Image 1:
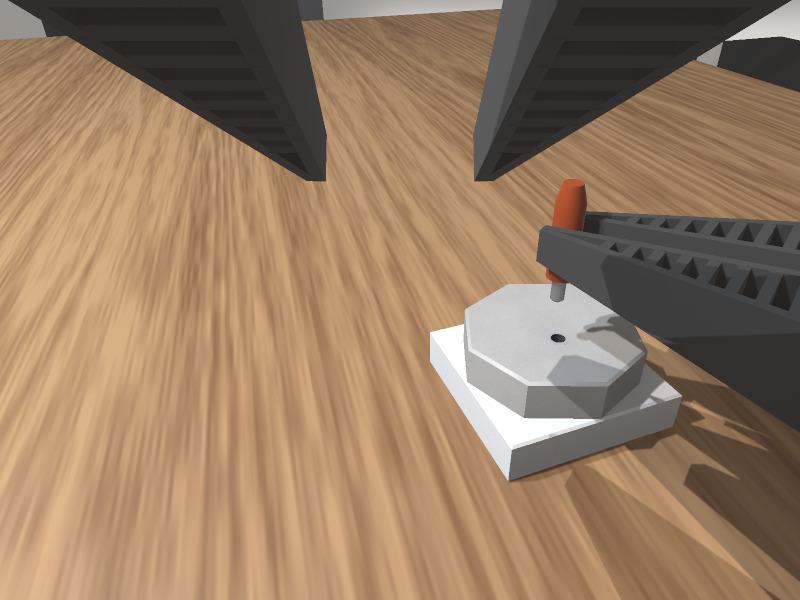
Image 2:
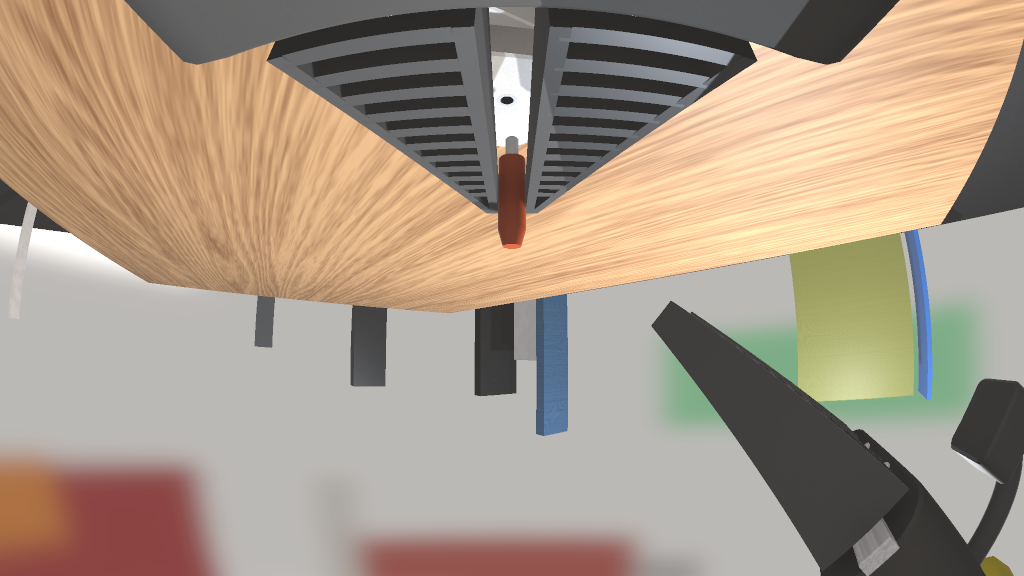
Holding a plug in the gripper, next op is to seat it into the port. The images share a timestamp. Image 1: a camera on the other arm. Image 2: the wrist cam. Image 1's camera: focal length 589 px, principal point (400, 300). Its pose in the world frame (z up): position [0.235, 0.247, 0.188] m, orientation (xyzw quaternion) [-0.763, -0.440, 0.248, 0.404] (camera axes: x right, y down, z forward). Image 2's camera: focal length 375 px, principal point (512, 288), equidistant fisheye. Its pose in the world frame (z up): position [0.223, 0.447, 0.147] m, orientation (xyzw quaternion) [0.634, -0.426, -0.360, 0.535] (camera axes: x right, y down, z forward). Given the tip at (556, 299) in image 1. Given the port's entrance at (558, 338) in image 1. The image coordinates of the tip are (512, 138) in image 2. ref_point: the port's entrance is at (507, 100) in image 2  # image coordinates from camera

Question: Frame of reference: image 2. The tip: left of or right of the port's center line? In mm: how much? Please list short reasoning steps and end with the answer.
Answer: Tip at (512, 138), port at (507, 100)
Gap along the axis ≈ 19.7 mm
Pushed straight in, it lands at (512, 103)
Its miss has a component of 5.0 px right
Scale that way ≈ 2.21 px/mm
Offset = 5.0 / 2.21 = 2.3 mm
Answer: right, 2.3 mm

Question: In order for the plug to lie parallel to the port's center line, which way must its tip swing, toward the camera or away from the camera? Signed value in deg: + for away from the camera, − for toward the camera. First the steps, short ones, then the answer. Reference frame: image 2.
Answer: If it were straight, the plug would be seen about 57° from end-on
It's seen about 57° from end-on
Its tail end leans 57 - 57 = 0°
Answer: 0

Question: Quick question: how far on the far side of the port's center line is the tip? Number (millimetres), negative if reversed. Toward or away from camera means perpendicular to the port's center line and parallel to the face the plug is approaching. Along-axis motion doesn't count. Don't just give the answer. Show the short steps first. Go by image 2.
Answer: Image 2: tip at (512, 138), port at (507, 100)
Image 1: tip at (556, 299), port at (558, 338)
Let g be the gap along the axis, d the offset away from image 2's camera, and s the offset to the right in image 2
s ≈ 2.3 mm
In image 2 it looks 16.7 mm out along the axis: 0.78 g + 0.62 d - 0.01 s = 16.7
In image 1 it looks -2.8 mm across the axis (right is positive): -0.93 d - 0.36 s = -2.8
Solving: g = 19.8 mm, d = 2.1 mm
Answer: +2.1
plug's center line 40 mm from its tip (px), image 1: (570, 206)
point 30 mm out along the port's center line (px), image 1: (567, 276)
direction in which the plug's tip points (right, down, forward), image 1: [0.02, 0.83, 0.55]
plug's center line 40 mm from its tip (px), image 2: (512, 224)
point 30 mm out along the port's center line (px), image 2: (506, 156)
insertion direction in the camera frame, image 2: [0.00, -0.99, 0.17]
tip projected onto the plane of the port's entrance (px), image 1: (550, 339)

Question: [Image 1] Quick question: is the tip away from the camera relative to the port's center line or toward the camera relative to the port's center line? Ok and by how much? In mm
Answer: toward, 1.3 mm

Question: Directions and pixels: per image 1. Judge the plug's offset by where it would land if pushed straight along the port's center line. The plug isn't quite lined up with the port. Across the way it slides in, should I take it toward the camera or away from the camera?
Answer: away
